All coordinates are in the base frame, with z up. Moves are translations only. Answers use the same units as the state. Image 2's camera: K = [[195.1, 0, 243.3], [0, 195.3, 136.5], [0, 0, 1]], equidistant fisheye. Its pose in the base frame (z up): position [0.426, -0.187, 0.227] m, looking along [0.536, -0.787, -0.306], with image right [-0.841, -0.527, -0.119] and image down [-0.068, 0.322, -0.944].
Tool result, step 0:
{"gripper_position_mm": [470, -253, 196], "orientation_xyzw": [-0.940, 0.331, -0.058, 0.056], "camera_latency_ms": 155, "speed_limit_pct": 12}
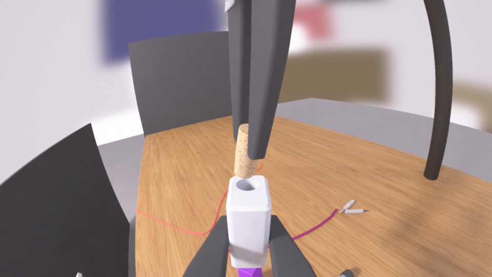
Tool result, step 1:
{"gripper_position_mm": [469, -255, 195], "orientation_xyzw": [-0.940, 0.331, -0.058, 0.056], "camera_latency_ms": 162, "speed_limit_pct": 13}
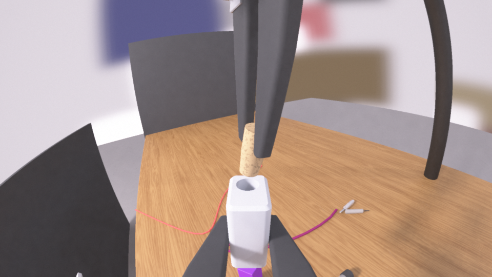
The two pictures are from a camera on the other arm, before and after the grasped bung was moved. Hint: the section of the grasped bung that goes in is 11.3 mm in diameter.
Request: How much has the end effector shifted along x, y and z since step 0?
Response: [-1, -2, -1]
